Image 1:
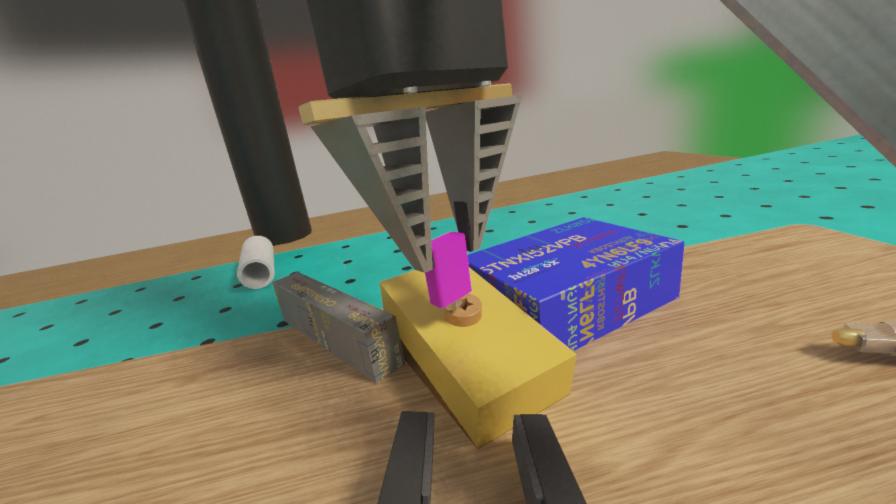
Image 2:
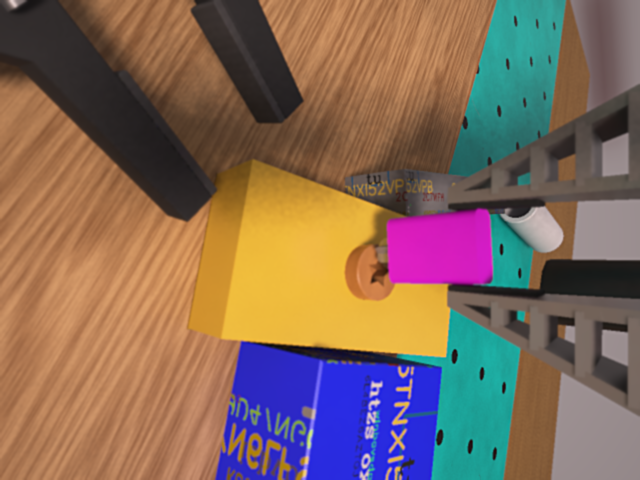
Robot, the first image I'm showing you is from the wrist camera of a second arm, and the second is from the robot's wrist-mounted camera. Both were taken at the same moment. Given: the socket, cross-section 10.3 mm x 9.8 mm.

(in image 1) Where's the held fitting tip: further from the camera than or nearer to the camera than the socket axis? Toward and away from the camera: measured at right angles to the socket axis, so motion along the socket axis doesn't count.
Nearer

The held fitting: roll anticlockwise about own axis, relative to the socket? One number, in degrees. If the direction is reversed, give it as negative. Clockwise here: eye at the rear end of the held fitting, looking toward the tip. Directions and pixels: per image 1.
12

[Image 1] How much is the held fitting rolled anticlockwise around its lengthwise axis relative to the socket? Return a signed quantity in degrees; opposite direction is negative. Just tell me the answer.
12

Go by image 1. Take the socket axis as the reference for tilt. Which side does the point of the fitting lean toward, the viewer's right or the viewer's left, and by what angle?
The viewer's right, 6°

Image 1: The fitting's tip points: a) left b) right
b

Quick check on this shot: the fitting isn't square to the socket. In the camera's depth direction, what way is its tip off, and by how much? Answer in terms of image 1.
Toward the camera, 6°
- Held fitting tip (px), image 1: [453, 307]
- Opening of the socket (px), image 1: [462, 303]
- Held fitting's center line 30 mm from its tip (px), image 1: [443, 248]
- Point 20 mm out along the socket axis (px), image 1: [461, 268]
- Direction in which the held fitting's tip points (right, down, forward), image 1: [0.14, 0.90, 0.41]
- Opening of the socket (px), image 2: [378, 272]
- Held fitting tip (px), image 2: [380, 251]
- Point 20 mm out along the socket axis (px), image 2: [428, 273]
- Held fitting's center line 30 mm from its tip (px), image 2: [471, 247]
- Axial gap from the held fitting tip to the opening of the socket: 1.9 mm
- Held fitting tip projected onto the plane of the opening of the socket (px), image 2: [376, 251]
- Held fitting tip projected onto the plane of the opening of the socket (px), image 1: [453, 310]
